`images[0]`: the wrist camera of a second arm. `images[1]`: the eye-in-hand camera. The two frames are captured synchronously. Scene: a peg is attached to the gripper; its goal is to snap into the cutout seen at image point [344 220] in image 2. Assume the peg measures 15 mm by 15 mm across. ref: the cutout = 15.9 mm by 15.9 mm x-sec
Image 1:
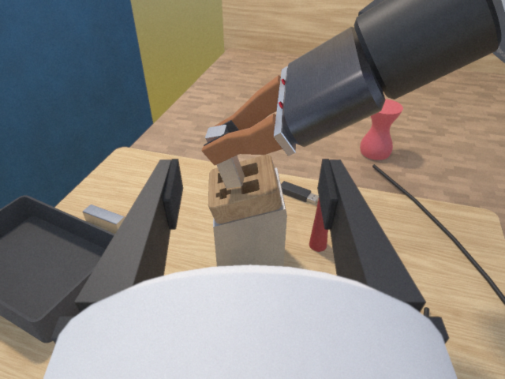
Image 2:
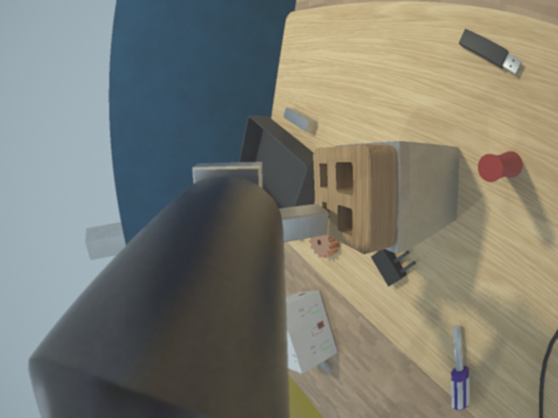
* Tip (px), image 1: (235,181)
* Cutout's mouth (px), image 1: (250,186)
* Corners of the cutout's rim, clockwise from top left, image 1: (240,183), (258,178), (259,190), (241,194)
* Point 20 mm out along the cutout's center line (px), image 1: (243,168)
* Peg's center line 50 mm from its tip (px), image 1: (216,132)
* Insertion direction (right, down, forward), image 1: [0.27, 0.74, 0.61]
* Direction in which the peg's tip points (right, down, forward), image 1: [0.27, 0.74, 0.61]
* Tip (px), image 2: (321,219)
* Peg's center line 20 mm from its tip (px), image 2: (290,224)
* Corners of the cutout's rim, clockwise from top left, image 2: (337,204), (352,208), (352,236), (337,230)
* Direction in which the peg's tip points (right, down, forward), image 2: [0.94, -0.12, 0.31]
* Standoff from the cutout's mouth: 9.4 mm
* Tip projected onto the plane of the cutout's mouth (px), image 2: (335,217)
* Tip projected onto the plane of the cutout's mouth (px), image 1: (238,190)
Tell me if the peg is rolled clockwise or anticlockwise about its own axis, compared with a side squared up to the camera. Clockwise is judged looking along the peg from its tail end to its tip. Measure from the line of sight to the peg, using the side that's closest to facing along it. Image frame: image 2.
Clockwise
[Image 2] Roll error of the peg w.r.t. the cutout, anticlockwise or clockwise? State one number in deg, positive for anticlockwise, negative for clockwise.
-10.5
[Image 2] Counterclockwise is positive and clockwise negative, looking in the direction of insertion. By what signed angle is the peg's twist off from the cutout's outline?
-10.5°
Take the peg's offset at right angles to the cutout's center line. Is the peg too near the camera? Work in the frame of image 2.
No
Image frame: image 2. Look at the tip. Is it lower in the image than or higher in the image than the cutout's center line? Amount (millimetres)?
Higher, 2.5 mm
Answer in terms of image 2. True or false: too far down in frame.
False
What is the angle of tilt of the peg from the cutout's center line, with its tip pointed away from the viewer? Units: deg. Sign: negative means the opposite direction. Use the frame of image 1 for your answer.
0.0
